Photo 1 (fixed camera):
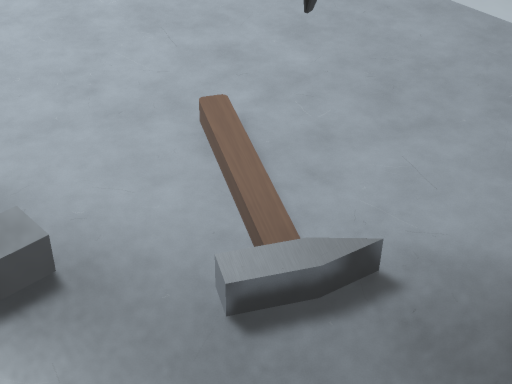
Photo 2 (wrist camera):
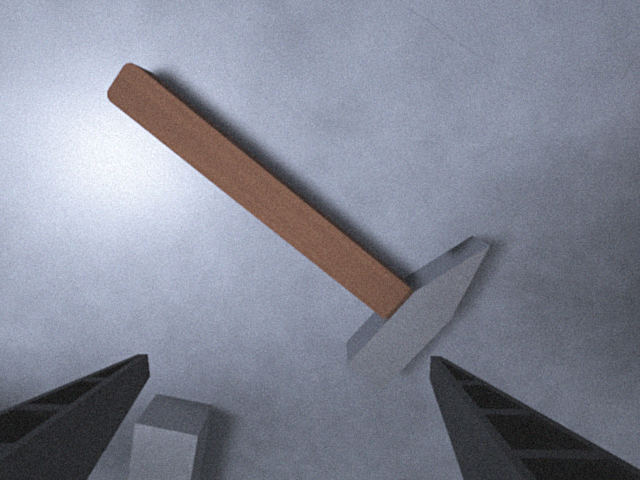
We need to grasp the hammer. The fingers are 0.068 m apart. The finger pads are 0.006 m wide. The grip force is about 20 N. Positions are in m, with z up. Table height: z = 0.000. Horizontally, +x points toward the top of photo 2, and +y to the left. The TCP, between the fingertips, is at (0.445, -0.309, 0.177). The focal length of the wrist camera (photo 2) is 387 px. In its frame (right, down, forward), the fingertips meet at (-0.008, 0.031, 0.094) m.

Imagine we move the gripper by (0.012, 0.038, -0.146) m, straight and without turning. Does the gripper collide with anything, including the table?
No.
